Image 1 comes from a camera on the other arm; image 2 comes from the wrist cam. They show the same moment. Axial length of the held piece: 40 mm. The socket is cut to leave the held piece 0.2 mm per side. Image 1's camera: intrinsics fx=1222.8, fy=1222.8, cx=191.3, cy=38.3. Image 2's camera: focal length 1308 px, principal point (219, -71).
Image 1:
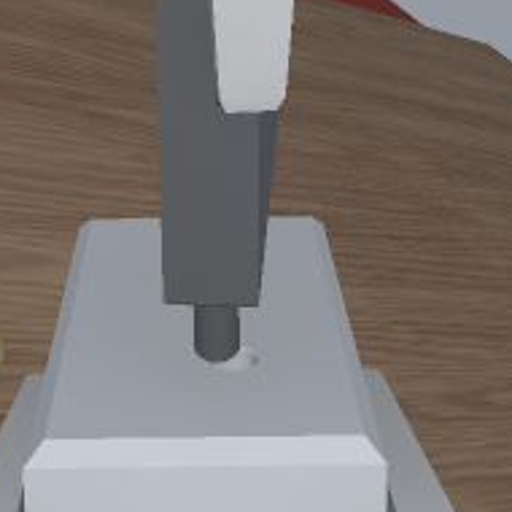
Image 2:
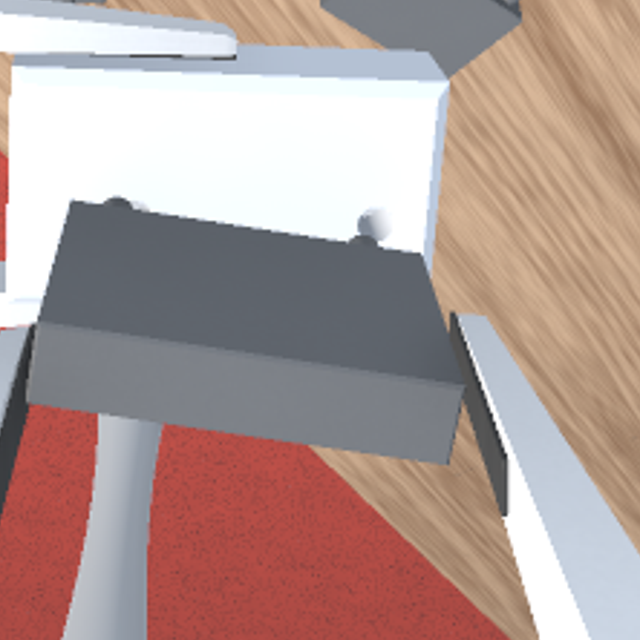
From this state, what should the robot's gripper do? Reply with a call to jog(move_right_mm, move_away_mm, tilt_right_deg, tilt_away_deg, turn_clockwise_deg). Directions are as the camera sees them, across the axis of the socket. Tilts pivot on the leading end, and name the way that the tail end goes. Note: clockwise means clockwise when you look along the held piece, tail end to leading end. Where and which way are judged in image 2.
jog(2.3, 0.6, 3, 1, -6)
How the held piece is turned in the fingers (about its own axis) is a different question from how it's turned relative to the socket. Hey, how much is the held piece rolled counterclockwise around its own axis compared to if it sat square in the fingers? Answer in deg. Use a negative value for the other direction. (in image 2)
-11
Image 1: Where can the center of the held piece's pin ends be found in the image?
(229, 277)
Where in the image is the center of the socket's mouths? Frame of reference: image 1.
(229, 291)
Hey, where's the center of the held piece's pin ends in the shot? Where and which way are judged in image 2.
(239, 230)
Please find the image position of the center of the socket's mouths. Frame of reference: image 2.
(255, 222)
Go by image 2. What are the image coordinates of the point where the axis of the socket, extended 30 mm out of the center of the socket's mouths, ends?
(278, 334)
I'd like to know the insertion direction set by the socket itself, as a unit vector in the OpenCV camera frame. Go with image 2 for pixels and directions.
[-0.06, -0.21, 0.98]
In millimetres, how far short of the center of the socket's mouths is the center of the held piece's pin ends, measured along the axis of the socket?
3 mm
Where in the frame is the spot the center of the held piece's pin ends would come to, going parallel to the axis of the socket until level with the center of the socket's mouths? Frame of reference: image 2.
(238, 221)
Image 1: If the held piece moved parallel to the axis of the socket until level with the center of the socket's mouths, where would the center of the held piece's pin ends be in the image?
(229, 299)
